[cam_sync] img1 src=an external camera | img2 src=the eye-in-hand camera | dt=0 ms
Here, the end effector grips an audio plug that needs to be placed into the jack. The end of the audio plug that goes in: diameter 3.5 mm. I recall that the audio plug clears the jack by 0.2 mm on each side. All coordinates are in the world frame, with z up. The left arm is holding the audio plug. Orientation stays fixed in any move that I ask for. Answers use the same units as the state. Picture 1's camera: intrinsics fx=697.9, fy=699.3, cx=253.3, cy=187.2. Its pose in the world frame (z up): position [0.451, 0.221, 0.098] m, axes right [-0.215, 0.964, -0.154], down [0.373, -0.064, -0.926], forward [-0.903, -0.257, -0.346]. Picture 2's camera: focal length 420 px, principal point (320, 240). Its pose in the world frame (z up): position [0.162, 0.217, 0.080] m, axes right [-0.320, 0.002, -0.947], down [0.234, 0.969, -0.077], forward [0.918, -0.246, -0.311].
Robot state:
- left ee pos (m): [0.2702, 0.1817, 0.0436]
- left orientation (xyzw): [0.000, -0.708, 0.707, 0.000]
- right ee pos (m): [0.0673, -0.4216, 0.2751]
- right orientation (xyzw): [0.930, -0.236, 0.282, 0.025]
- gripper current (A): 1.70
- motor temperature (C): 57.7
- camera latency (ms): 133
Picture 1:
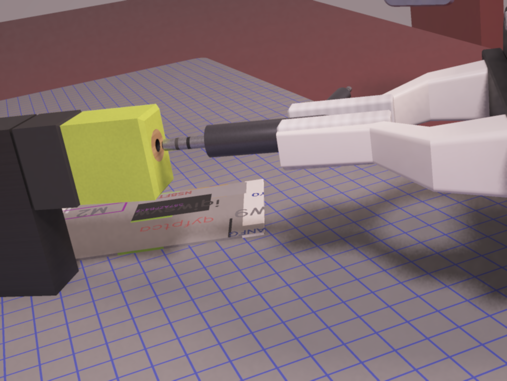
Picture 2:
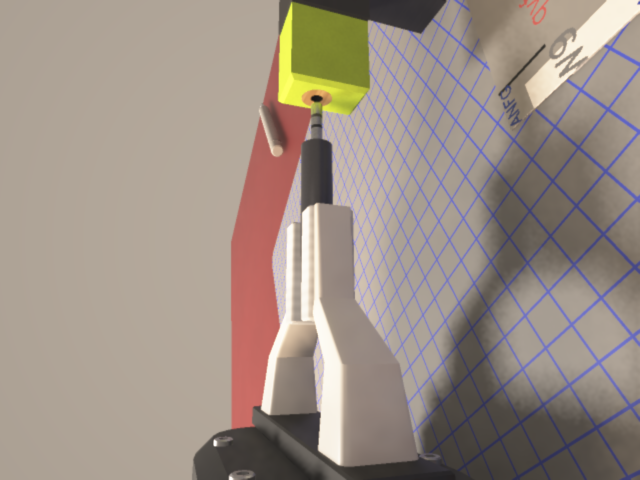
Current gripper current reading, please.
1.70 A
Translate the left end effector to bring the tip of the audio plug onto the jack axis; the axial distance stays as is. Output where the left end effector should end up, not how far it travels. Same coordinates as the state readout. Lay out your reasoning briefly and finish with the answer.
Now at [0.2702, 0.1817, 0.0436]
Move by [-0.0002, 0.0000, 0.0000]
x: 0.2702 - 0.0002 = 0.2700
y: 0.1817 + 0.0000 = 0.1817
z: 0.0436 + 0.0000 = 0.0436
Answer: [0.2700, 0.1817, 0.0436]
